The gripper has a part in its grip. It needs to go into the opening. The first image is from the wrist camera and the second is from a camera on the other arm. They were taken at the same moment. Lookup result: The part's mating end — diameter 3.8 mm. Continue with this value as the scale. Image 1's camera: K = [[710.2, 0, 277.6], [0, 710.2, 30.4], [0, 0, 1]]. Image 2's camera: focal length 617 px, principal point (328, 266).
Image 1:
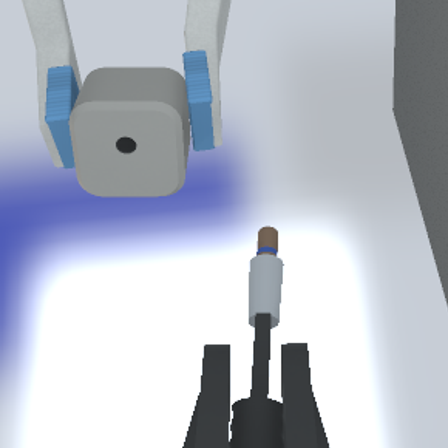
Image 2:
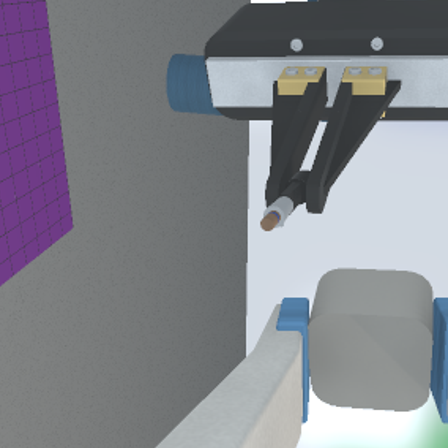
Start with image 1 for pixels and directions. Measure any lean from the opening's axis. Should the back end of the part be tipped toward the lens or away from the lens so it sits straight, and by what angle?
Toward the lens, 13°
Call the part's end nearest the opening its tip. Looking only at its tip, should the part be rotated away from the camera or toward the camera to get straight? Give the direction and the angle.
Away from the camera, 13°
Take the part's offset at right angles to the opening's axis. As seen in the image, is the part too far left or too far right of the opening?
Too far right
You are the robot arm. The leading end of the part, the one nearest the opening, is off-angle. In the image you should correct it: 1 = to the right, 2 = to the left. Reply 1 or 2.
2
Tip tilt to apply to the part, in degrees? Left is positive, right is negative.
+2°
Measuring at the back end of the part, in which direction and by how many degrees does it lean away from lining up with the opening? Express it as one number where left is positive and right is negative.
+2°
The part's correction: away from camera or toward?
Away from the camera.
